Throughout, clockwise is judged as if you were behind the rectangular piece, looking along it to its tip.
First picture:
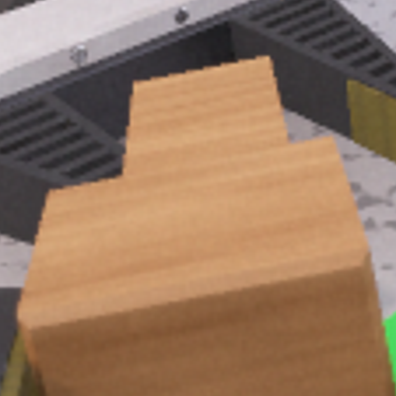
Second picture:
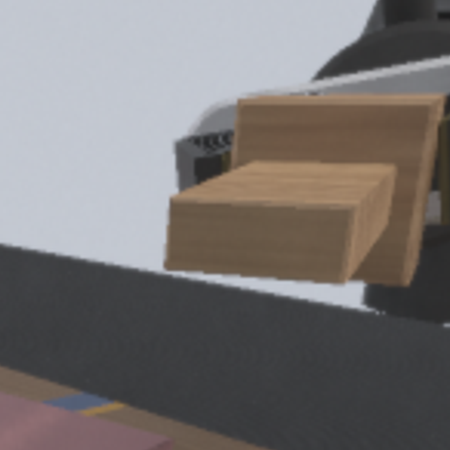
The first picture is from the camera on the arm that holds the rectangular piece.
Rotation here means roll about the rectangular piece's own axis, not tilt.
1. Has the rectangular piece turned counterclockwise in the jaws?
yes

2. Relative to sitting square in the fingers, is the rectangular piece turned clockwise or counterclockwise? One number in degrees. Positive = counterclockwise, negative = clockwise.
+10
